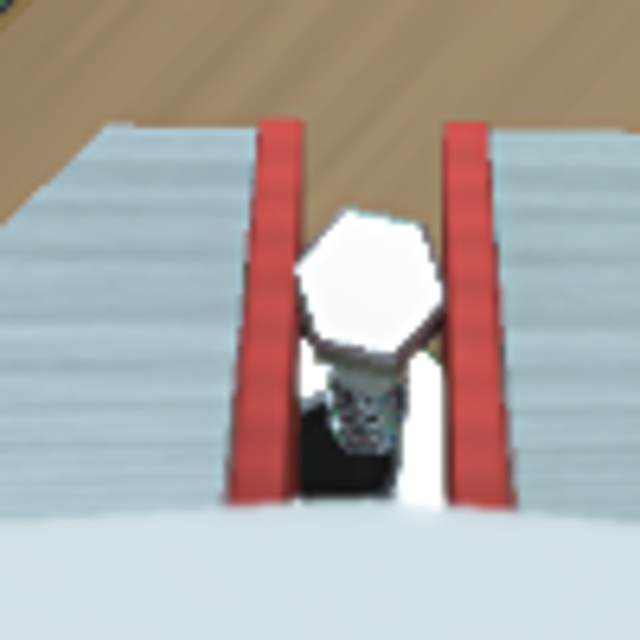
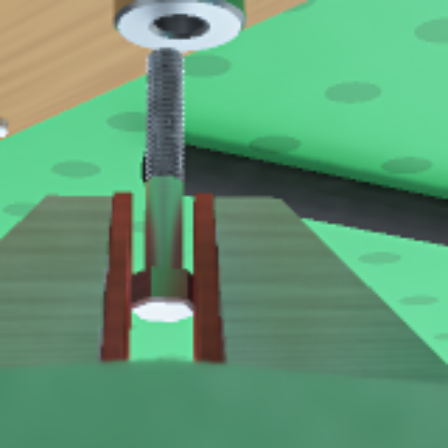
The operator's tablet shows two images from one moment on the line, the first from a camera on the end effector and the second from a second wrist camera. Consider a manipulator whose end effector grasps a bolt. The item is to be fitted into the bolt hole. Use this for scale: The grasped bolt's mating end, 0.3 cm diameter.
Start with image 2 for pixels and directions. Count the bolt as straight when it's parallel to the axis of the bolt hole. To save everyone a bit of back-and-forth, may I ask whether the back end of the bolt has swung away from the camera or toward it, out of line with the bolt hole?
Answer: Toward

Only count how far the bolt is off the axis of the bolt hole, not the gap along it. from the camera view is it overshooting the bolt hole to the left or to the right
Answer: to the left
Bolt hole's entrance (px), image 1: [339, 450]
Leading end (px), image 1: [368, 417]
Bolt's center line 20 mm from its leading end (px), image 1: [369, 292]
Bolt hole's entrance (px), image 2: [179, 27]
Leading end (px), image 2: [165, 55]
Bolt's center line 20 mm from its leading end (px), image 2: [163, 295]
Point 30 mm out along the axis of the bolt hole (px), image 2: [181, 406]
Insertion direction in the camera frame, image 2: [0.01, -0.91, 0.42]
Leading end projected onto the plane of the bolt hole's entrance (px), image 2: [165, 30]
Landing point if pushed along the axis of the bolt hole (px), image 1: [369, 433]
